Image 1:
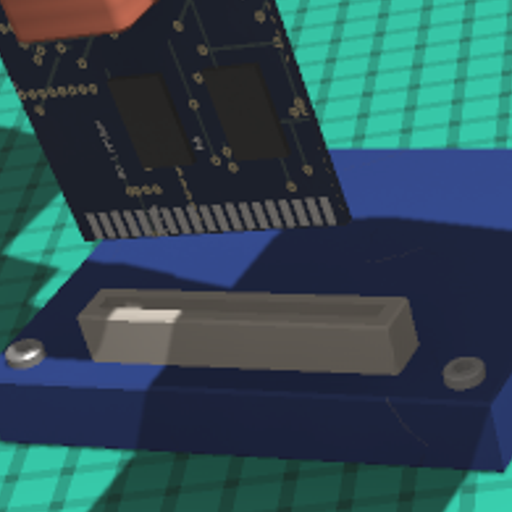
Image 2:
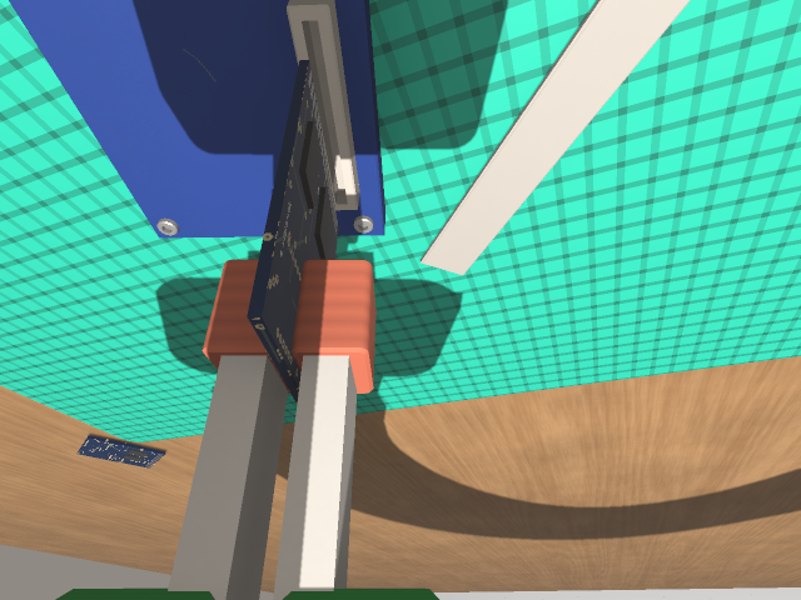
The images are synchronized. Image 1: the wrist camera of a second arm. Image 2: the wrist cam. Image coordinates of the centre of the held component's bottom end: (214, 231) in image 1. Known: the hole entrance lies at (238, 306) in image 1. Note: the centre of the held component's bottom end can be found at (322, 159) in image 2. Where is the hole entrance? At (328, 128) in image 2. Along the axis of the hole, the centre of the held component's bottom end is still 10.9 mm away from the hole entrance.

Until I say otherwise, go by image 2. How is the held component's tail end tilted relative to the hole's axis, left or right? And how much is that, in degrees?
Right, 3 deg

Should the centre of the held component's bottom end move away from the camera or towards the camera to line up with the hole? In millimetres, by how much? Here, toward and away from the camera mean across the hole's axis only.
0.0 mm

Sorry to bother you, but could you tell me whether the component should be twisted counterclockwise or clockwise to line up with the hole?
Counterclockwise

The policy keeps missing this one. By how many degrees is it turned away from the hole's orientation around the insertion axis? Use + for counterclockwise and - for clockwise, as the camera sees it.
-2°

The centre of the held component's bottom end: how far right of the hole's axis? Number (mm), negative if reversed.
0.1

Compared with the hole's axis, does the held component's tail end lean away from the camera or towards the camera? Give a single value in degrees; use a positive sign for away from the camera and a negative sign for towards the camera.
5

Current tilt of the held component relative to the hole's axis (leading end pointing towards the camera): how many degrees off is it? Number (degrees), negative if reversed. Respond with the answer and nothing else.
5
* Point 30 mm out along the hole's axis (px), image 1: (170, 86)
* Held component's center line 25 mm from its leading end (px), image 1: (137, 41)
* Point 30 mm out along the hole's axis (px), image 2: (309, 225)
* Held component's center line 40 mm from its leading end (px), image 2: (299, 337)
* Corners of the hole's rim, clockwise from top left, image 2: (301, 20), (317, 20), (347, 204), (336, 204)
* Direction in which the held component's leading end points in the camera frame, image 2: [0.00, -0.85, 0.53]
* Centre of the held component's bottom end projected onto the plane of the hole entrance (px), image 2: (328, 128)
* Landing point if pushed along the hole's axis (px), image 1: (237, 306)
